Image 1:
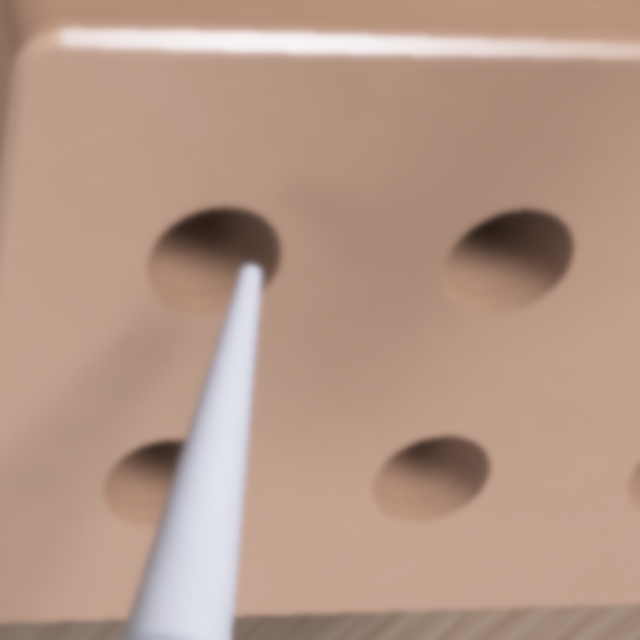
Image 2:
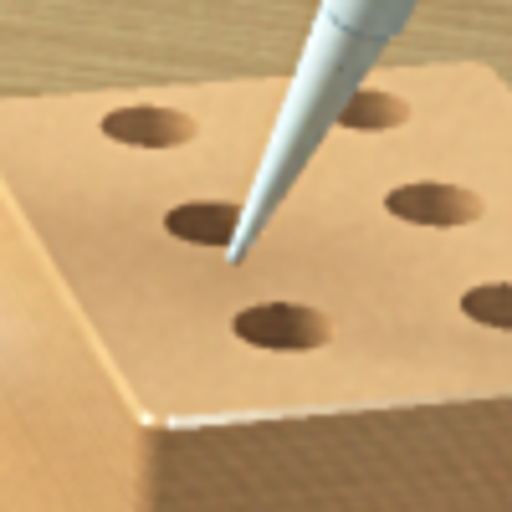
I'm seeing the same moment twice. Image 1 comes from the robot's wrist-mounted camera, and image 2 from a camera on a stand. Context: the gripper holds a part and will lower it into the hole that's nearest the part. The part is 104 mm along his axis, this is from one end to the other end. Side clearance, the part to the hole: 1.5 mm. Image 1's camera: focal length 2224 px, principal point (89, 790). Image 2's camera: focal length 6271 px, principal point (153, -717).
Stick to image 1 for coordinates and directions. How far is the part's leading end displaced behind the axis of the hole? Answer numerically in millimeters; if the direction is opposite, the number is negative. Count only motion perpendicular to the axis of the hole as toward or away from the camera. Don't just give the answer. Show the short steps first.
Image 1: tip at (250, 271), hole at (213, 262)
Image 2: tip at (234, 259), hole at (284, 327)
Let g be the gap along the axis, d the offset away from image 1's camera, and s the offset to the right in image 1
s ≈ 2.4 mm
In image 1 it looks 1.4 mm out along the axis: 0.67 g + 0.74 d - 0.01 s = 1.4
In image 2 it looks -5.4 mm across the axis (right is positive): 0.74 d - 0.67 s = -5.4
Solving: g = 7.8 mm, d = -5.1 mm
Final answer: -5.1
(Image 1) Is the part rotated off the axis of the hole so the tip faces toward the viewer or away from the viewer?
toward
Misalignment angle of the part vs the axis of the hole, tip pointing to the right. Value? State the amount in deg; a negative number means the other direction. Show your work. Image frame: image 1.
Tip at (250, 271)
30 mm back along its center line: (178, 631)
If it were straight, that would be at (341, 579)
The difference has a component of 173.4 px to the left
At about 15.28 px/mm, that's 173.4 / 15.28 = 11.3 mm
Its rear end leans asin(11.3 / 30) = 22° that way, so its tip points to the right
Final answer: 22
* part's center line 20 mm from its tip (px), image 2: (311, 110)
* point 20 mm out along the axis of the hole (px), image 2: (295, 142)
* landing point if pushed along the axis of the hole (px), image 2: (230, 330)
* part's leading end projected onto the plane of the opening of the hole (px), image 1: (229, 203)
